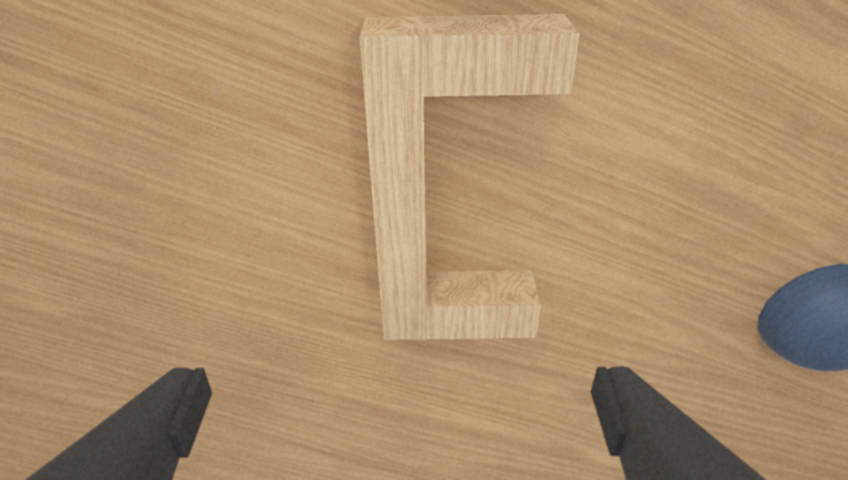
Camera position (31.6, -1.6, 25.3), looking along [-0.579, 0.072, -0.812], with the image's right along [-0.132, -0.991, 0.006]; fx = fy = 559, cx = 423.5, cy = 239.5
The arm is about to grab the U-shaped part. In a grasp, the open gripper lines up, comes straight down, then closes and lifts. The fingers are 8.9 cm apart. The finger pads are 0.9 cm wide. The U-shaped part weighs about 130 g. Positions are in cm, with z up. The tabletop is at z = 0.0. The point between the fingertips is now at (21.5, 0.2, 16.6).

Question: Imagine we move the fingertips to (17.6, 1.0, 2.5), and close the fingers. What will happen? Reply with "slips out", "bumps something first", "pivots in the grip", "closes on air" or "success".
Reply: success
